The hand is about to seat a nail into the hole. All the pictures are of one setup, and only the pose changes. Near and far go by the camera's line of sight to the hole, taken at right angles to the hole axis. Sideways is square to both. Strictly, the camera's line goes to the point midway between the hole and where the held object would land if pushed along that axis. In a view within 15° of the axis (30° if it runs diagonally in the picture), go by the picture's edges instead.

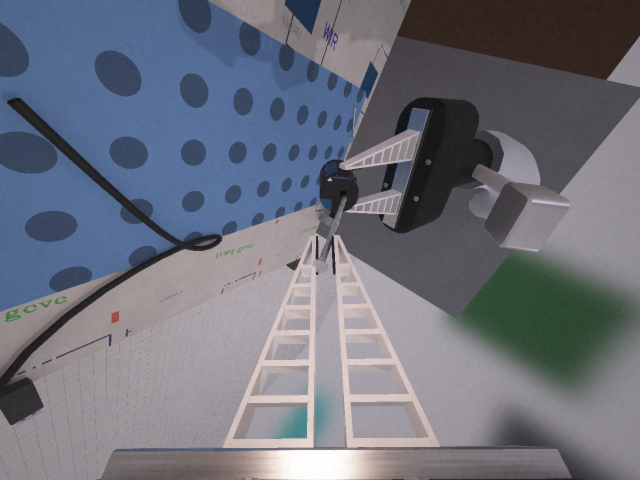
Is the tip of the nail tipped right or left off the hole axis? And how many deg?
right, 12.6 deg
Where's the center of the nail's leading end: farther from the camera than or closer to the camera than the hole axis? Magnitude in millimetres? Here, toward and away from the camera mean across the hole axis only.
closer, 0.3 mm
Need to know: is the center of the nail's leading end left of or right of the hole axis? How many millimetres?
right, 1.3 mm
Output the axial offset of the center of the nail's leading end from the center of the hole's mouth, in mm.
5.6 mm

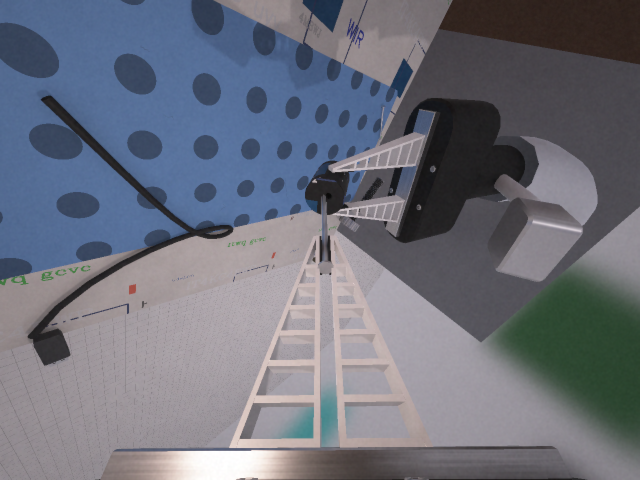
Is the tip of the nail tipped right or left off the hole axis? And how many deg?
left, 9.9 deg
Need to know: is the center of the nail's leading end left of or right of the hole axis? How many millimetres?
left, 3.5 mm
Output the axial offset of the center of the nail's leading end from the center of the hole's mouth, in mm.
0.2 mm

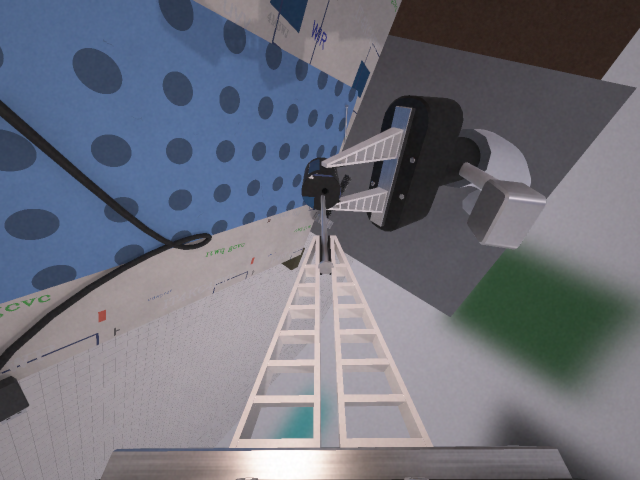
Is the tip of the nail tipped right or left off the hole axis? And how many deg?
left, 0.4 deg
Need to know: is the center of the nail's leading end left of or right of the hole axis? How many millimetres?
left, 1.7 mm
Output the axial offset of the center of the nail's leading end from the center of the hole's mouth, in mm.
5.5 mm

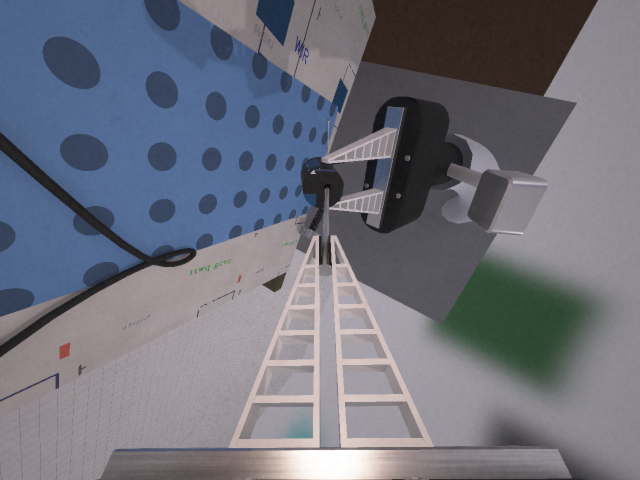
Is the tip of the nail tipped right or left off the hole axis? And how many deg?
right, 12.0 deg
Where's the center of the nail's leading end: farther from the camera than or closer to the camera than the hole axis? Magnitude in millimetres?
closer, 0.4 mm
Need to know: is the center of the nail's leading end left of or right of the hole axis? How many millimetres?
left, 0.1 mm
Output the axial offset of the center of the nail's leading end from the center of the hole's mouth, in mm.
0.2 mm

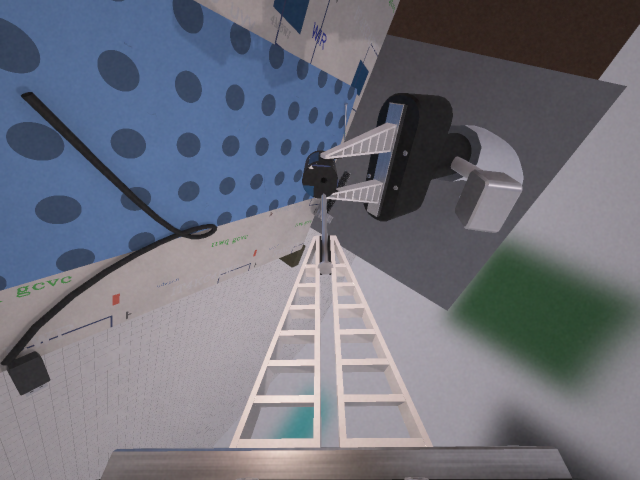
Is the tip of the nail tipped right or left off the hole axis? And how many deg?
right, 0.1 deg
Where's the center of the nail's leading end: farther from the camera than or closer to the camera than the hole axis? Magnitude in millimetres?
0.0 mm
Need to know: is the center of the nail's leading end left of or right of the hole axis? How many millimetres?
left, 0.1 mm
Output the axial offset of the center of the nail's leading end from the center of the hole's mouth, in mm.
25.3 mm

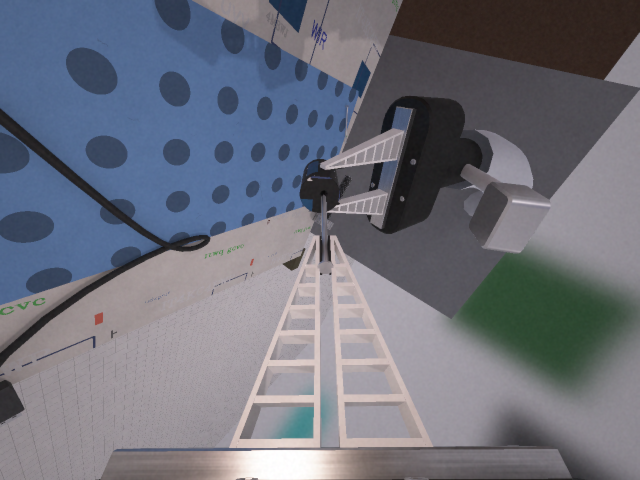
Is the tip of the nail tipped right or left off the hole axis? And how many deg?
0.0 deg
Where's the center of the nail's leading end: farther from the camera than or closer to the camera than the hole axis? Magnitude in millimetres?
0.0 mm
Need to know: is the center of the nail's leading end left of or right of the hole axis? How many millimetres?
0.0 mm
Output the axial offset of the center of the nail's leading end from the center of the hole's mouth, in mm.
1.4 mm

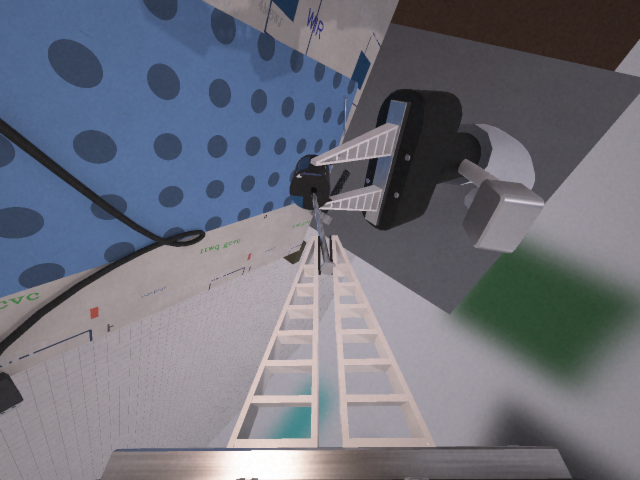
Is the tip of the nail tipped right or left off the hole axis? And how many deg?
left, 6.9 deg
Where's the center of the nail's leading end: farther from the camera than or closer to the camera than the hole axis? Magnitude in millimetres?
farther, 1.4 mm
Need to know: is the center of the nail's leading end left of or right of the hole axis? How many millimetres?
left, 0.2 mm
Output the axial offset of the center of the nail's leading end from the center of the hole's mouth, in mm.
0.5 mm

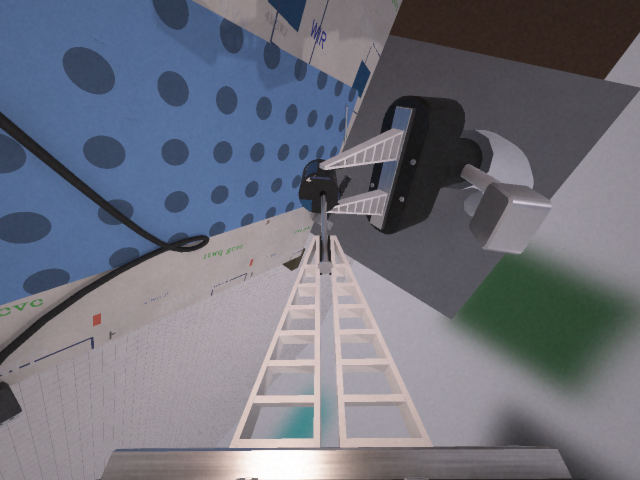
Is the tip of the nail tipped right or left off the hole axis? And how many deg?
0.0 deg
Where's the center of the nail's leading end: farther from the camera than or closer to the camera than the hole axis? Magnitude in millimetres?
farther, 0.2 mm
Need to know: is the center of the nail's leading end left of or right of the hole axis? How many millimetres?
right, 0.6 mm
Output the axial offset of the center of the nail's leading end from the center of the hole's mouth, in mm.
0.2 mm
